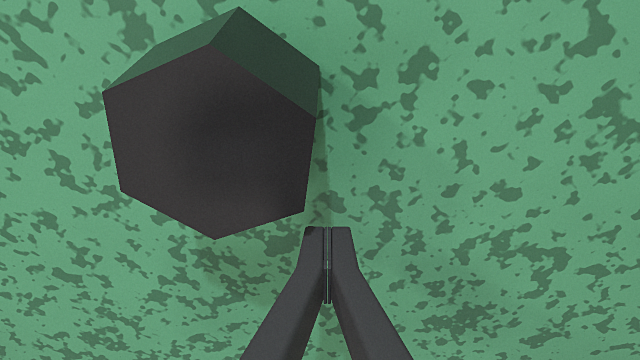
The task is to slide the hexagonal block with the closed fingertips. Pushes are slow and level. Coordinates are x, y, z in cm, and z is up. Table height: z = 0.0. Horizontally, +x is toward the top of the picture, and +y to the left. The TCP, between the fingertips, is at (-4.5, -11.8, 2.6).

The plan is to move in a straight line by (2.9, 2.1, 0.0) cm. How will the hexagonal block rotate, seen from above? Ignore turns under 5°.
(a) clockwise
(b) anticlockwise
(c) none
c
